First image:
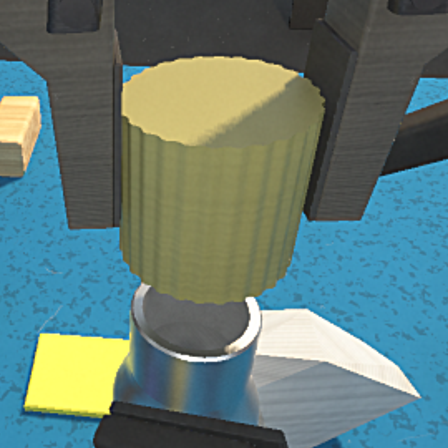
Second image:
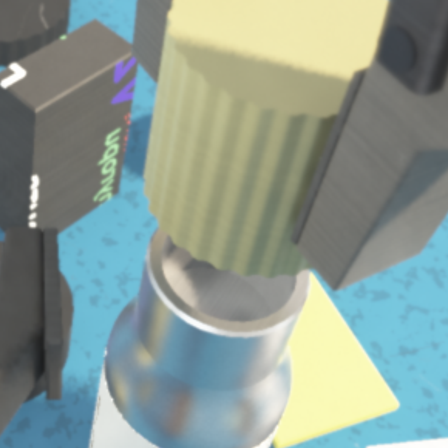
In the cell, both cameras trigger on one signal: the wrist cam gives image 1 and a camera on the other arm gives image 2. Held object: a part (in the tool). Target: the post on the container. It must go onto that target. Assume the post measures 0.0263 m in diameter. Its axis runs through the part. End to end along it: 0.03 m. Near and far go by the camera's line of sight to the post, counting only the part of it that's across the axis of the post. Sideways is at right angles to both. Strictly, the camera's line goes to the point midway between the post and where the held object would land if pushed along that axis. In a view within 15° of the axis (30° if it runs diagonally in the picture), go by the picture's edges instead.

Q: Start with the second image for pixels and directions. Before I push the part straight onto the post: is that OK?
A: Yes. It's lined up and straight, so slide it straight on.
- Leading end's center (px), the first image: (203, 243)
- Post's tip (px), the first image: (195, 308)
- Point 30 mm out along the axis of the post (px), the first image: (210, 187)
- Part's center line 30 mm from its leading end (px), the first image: (216, 96)
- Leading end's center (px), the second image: (248, 192)
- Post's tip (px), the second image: (228, 263)
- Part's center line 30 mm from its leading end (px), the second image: (292, 31)
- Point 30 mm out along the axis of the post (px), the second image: (268, 133)
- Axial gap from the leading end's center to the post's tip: 17 mm
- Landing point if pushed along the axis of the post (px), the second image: (227, 263)
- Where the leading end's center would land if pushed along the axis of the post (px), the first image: (194, 309)
